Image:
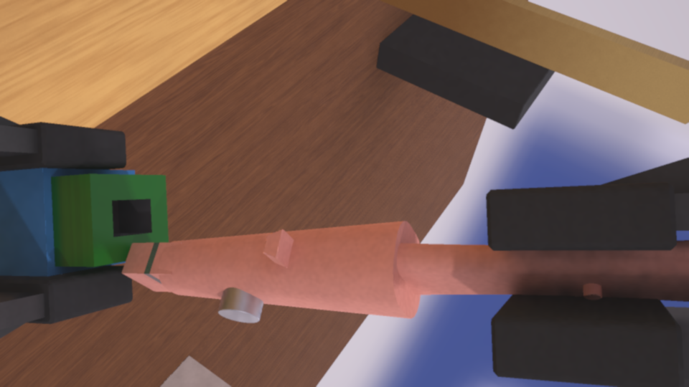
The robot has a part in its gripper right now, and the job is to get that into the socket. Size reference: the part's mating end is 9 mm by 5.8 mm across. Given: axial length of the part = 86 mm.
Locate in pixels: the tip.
x=142, y=267

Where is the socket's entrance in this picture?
x=132, y=217

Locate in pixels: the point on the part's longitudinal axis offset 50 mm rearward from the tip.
x=406, y=269

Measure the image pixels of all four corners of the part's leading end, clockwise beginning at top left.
x=131, y=244, x=161, y=262, x=152, y=290, x=121, y=273

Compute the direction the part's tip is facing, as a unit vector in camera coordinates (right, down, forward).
[-0.91, 0.05, 0.40]

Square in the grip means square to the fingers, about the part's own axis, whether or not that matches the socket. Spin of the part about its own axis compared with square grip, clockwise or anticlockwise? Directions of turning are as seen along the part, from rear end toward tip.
clockwise

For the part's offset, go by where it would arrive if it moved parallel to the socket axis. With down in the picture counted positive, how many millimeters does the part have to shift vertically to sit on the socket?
-9.2 mm

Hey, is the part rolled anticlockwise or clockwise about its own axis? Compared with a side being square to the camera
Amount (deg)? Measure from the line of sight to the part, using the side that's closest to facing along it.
clockwise, 22 degrees

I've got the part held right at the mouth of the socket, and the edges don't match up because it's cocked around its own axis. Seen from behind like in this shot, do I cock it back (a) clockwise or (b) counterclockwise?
b

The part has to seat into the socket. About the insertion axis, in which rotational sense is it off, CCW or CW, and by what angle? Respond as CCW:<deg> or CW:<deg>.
CW:30

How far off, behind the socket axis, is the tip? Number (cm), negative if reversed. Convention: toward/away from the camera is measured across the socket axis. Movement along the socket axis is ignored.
0.22

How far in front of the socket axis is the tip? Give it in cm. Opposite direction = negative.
-0.22
